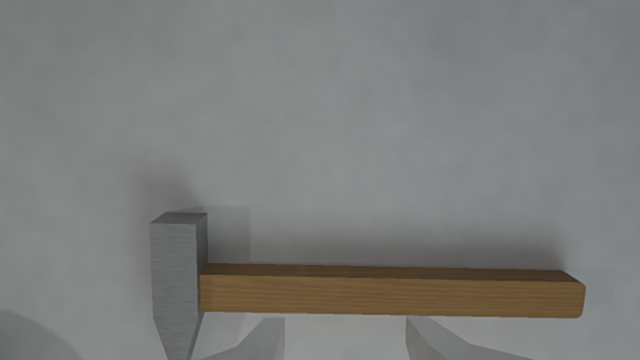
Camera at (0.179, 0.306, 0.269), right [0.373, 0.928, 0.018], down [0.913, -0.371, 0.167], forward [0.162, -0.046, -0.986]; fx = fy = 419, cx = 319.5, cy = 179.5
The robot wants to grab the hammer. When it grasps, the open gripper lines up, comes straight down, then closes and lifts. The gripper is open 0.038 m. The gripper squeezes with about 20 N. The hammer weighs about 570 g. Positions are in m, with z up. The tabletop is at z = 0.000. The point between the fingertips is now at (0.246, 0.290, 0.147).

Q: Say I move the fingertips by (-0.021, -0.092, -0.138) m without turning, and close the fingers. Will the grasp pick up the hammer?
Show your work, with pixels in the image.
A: Open fingertips: (153, 241) and (212, 240)
Their height above the table: 0.008 m
Way in: clear.
The fingers overlap it by 0.019 m from their tips.
Width at the pads: 0.027 m
Once gripped, the pads press on it head-on.
Weight: about 570 g
Center of mass: (209, 283), 0.032 m horizontally from the middle of where it's gripped
The pads can hold that.
Answer: Yes

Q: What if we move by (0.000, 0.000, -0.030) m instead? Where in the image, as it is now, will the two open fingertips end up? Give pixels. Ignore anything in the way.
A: (289, 290) and (388, 289)

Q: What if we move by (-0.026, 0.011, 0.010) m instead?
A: (284, 254) and (419, 252)

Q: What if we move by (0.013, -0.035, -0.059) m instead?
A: (233, 313) and (315, 312)

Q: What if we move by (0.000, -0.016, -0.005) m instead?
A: (240, 339) and (355, 337)

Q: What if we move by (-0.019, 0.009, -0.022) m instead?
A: (291, 243) and (397, 242)
